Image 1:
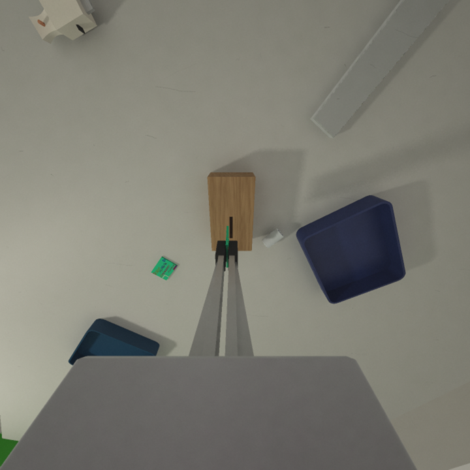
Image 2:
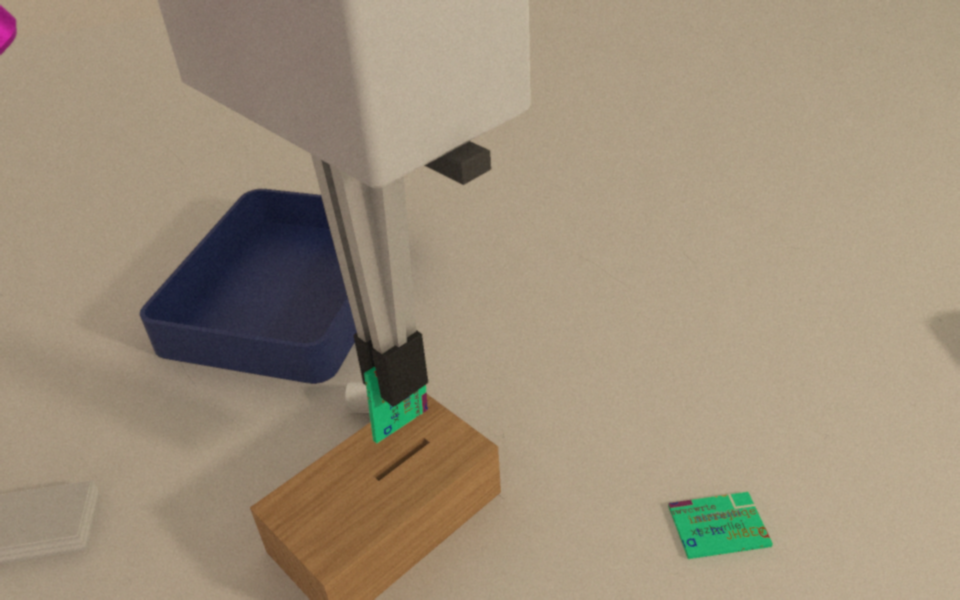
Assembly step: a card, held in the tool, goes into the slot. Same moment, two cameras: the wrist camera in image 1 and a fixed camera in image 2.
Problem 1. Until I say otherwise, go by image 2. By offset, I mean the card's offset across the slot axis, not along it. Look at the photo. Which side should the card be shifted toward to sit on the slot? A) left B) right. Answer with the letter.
A
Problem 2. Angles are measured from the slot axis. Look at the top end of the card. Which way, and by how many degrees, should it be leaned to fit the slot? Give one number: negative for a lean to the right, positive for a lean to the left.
+3°
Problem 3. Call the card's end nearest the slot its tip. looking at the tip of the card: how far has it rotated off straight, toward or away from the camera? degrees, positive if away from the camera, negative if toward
-3°
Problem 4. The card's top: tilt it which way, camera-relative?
Toward the camera.
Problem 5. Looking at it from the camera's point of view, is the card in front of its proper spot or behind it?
front
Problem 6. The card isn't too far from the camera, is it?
No, it isn't.
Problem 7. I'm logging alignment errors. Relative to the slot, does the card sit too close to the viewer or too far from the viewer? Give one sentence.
It sits too close to the viewer.
